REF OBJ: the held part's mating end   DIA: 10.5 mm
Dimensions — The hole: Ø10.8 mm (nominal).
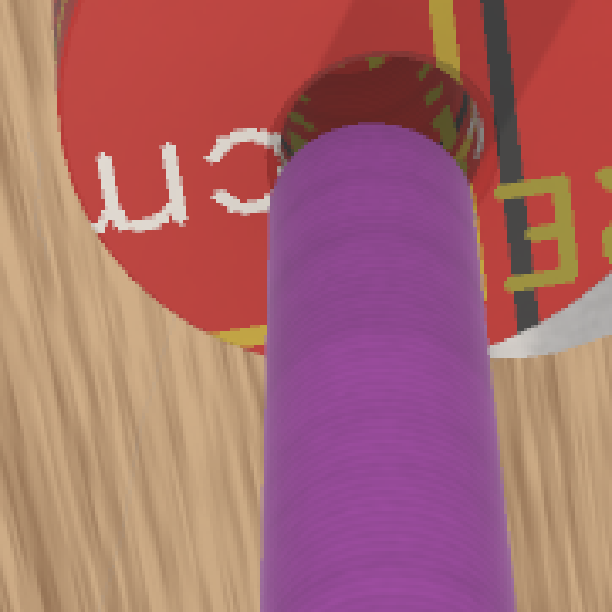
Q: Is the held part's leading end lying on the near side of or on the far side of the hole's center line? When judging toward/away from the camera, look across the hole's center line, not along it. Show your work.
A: Tip at (370, 201), hole at (383, 154)
Gap along the axis ≈ 2.7 mm
Pushed straight in, it lands at (364, 174)
Its miss has a component of 15.4 px to the far side
Scale that way ≈ 16.47 px/mm
Offset = 15.4 / 16.47 = 0.9 mm
Final answer: Far side
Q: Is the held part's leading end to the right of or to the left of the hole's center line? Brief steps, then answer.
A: Tip at (370, 201), hole at (383, 154)
Gap along the axis ≈ 2.7 mm
Pushed straight in, it lands at (364, 174)
Its miss has a component of 23.0 px left
Scale that way ≈ 19.12 px/mm
Offset = 23.0 / 19.12 = 1.2 mm
Final answer: Left
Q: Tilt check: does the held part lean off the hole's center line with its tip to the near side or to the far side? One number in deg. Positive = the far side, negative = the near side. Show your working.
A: Tip at (370, 201)
30 mm back along its center line: (385, 548)
If it were straight, that would be at (456, 563)
The difference has a component of 29.2 px to the near side
At about 18.99 px/mm, that's 29.2 / 18.99 = 1.5 mm
Its back end leans asin(1.5 / 30) = 3° that way, so its tip points to the far side
Final answer: 3
